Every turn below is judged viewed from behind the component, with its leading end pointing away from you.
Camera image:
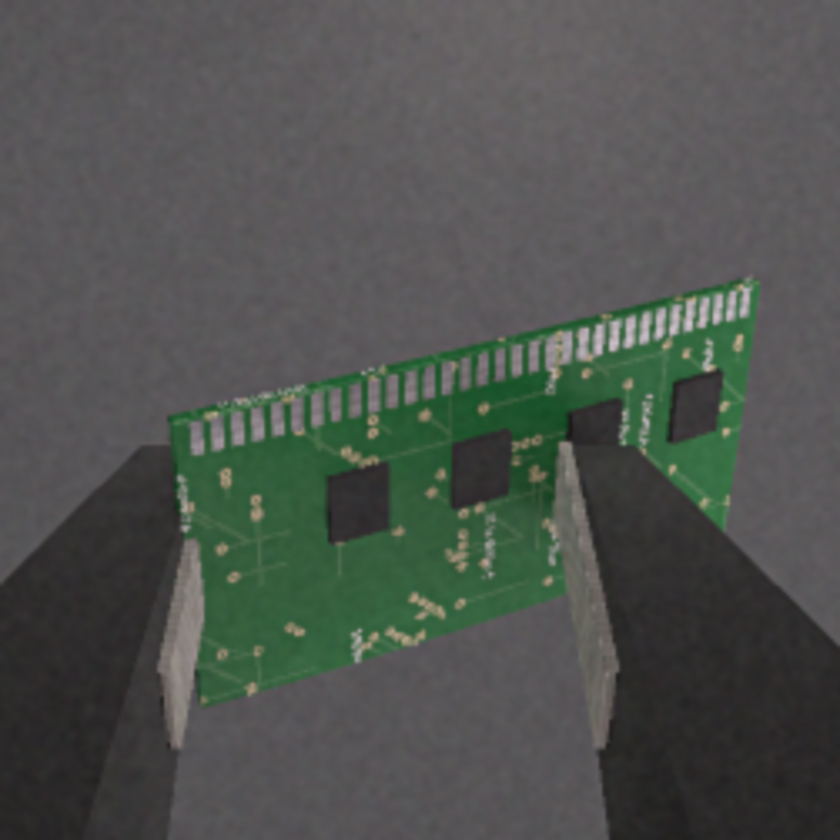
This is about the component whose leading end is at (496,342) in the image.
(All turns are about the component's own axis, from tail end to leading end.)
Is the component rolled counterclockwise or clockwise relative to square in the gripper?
clockwise
